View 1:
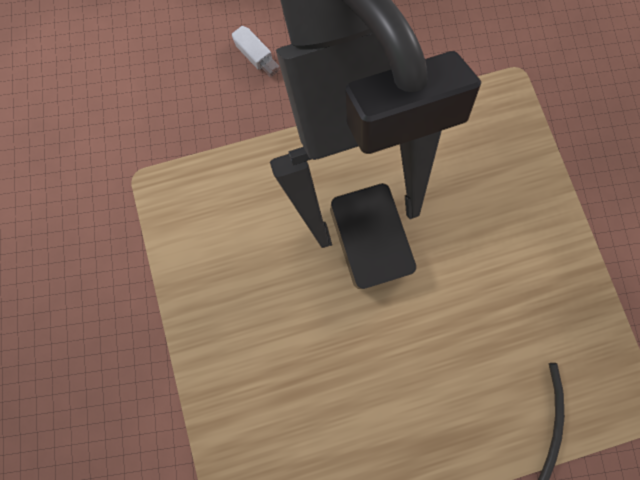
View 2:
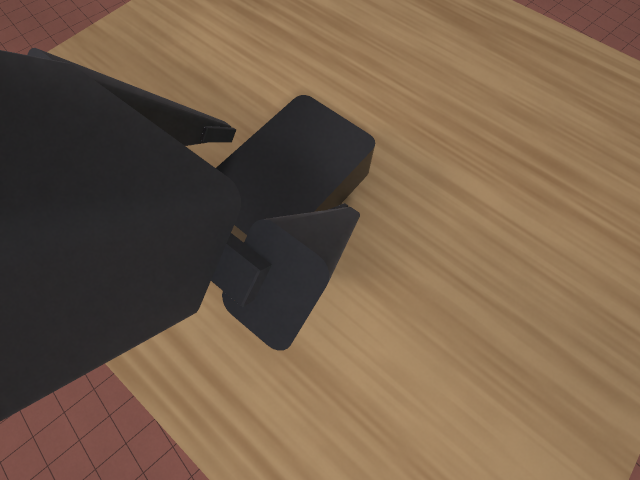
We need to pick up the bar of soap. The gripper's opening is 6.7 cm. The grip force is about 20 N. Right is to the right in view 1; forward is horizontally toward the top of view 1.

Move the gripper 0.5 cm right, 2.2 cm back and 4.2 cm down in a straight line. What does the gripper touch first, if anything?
The table
